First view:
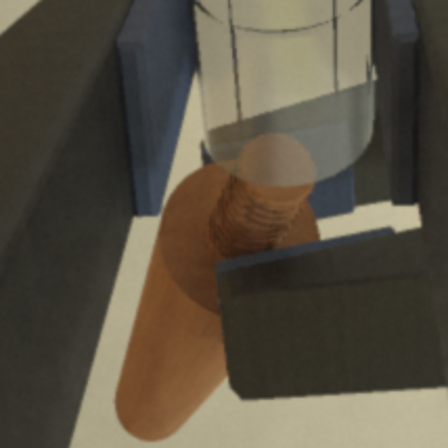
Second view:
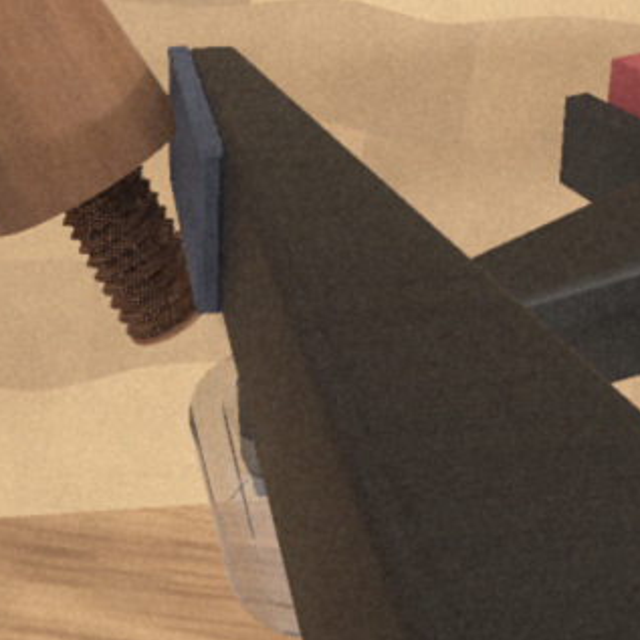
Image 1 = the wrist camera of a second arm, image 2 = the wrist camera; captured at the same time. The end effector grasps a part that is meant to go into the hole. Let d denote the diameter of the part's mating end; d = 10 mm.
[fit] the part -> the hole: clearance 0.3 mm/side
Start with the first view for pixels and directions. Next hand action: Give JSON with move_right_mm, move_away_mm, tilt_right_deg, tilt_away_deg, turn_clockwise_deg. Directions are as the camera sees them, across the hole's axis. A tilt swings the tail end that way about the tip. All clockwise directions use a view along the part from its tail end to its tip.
{"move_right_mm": 1.4, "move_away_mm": -7.8, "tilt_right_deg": 18, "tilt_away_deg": -16, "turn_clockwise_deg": 0}
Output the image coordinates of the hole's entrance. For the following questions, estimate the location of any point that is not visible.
(288, 125)
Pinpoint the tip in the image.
(278, 166)
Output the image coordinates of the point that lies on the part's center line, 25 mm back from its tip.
(227, 262)
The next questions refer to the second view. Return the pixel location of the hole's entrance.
(271, 401)
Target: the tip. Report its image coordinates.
(174, 316)
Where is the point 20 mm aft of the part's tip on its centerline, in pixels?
(74, 147)
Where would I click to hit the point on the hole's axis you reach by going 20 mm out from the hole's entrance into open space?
(238, 245)
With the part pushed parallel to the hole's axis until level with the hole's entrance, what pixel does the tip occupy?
(198, 415)
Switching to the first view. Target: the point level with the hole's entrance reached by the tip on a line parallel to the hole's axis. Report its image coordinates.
(273, 80)
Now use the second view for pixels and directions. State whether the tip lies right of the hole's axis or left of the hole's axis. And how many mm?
7.9 mm left
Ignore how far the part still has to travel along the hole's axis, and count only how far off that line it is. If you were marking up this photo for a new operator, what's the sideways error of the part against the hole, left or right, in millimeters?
Left, 7.9 mm
